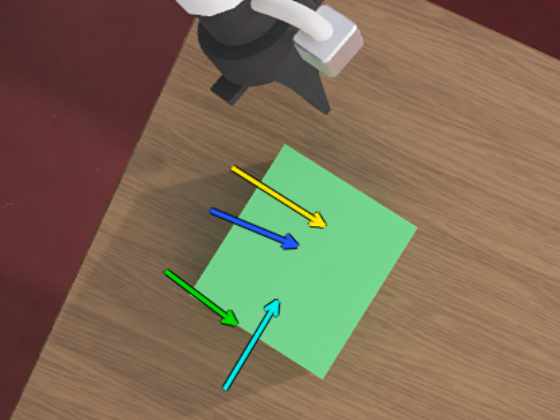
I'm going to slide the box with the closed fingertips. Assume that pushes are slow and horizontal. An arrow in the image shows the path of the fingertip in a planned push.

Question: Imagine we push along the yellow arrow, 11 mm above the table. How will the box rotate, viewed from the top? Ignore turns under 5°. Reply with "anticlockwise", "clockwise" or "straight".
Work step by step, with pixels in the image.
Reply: The push goes from [233, 168] to [322, 224].
In the image, it goes mostly right.
The center of mass is at [300, 262].
The push's line passes above the center of mass.
Pushing right, above the center of mass, turns it clockwise.
Answer: clockwise
